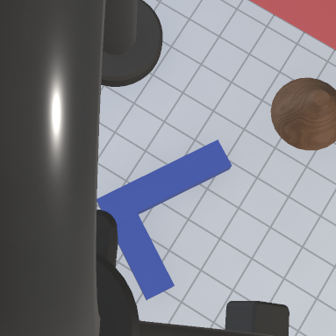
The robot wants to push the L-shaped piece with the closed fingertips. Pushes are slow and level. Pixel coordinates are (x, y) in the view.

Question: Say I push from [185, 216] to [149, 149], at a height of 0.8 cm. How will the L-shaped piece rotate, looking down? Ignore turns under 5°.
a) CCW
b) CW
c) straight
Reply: a
